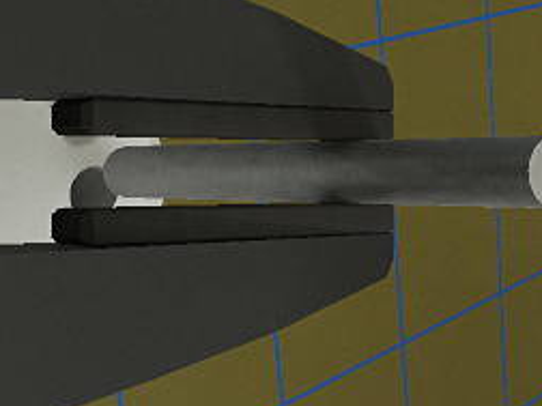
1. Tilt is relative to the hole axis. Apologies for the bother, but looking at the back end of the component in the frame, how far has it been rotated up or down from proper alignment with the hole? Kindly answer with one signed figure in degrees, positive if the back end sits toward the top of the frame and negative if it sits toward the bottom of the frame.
+6°

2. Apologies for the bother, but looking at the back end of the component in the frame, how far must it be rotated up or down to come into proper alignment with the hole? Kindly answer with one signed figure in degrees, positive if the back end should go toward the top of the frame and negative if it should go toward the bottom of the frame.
-6°

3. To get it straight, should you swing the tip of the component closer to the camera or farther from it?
closer

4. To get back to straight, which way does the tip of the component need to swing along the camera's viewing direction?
Toward the camera

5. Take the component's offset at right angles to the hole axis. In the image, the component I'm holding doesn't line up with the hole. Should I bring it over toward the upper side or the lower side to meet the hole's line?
lower

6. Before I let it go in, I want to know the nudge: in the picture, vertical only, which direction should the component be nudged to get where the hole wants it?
Down
